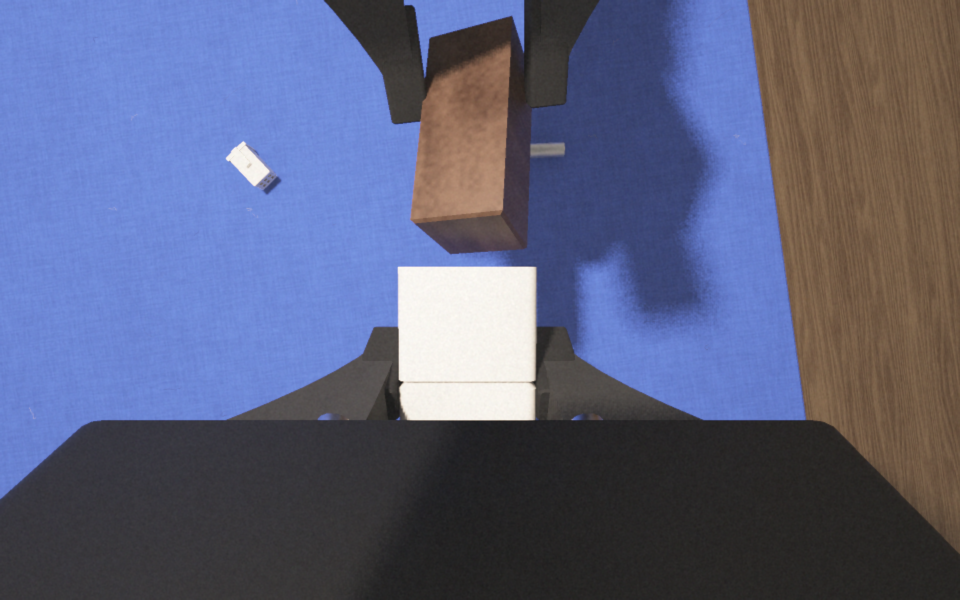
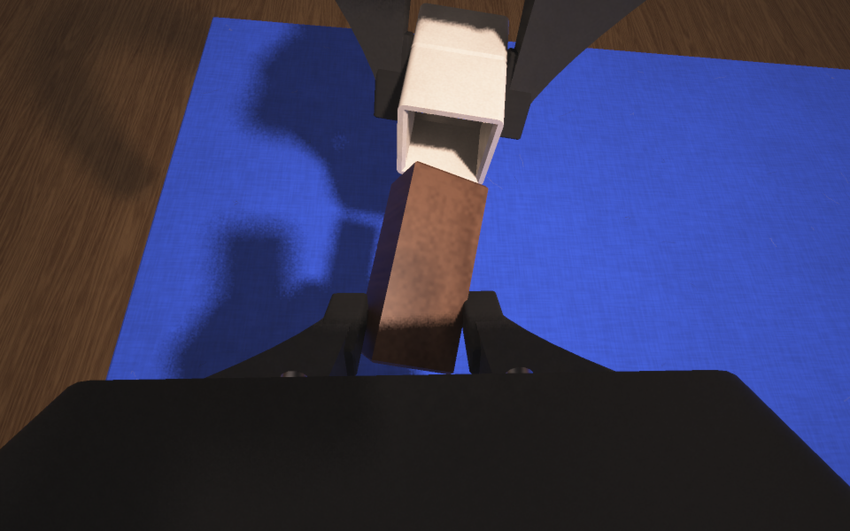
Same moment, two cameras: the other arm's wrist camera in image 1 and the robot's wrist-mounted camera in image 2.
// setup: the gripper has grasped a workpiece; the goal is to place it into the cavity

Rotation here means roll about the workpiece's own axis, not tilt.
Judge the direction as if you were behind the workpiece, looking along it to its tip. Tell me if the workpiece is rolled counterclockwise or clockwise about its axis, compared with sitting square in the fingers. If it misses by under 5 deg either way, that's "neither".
Clockwise
